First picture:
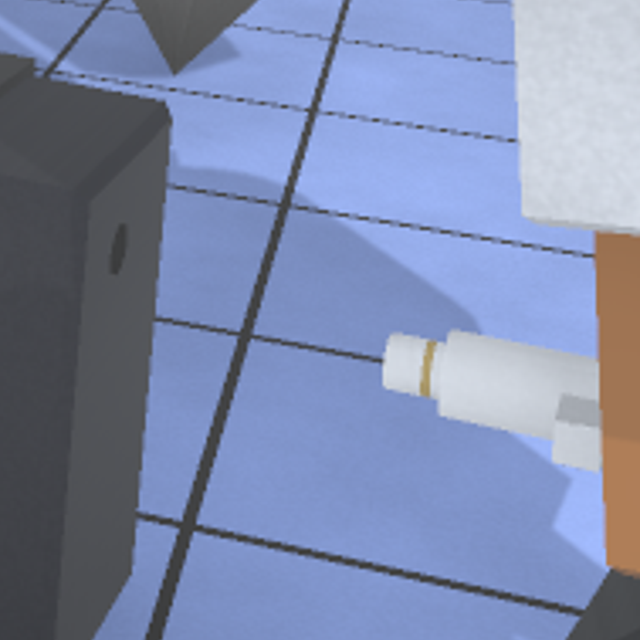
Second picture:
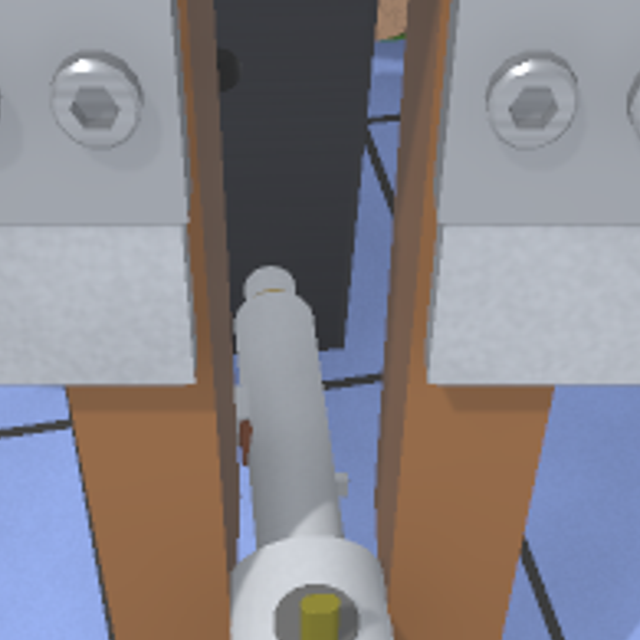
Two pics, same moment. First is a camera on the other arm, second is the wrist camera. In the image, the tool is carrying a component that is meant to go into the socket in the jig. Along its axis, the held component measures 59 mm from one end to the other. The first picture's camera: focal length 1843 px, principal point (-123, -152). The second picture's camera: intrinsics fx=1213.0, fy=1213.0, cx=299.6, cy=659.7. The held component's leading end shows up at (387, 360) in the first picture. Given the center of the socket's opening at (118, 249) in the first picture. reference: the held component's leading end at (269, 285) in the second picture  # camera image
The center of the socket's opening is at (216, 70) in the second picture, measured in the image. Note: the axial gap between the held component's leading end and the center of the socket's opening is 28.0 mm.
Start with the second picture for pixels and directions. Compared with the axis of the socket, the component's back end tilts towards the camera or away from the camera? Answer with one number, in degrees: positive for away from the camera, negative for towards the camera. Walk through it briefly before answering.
If it were straight, the component would be seen about 44° from end-on
It's seen about 42° from end-on
Its back end leans 44 - 42 = 2° towards the camera, so its tip points away from the camera
Final answer: -2
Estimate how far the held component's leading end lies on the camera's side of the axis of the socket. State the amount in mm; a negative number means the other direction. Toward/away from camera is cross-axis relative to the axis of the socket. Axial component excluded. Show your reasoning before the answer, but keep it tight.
The second picture: tip at (269, 285), socket at (216, 70)
The first picture: tip at (387, 360), socket at (118, 249)
Let g be the gap along the axis, d the offset away from the second picture's camera, and s the offset to the right in the second picture
s ≈ 3.0 mm
In the second picture it looks 22.0 mm out along the axis: 0.58 g + 0.82 d - 0.01 s = 22.0
In the first picture it looks 28.7 mm out along the axis: 0.97 g + 0.12 d + 0.22 s = 28.7
Solving: g = 28.0 mm, d = 7.0 mm
Final answer: -7.0
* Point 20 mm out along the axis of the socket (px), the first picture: (308, 292)
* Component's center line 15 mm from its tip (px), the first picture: (542, 392)
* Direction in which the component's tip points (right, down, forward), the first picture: [-0.90, -0.10, 0.42]
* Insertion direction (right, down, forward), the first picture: [-0.90, -0.13, 0.41]
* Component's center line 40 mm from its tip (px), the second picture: (304, 578)
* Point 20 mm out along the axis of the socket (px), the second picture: (230, 186)
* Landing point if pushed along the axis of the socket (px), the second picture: (248, 120)
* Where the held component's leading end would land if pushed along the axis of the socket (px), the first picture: (124, 297)
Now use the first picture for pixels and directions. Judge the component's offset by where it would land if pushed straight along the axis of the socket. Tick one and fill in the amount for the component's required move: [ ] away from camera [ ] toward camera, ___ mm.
Toward camera, 6.2 mm
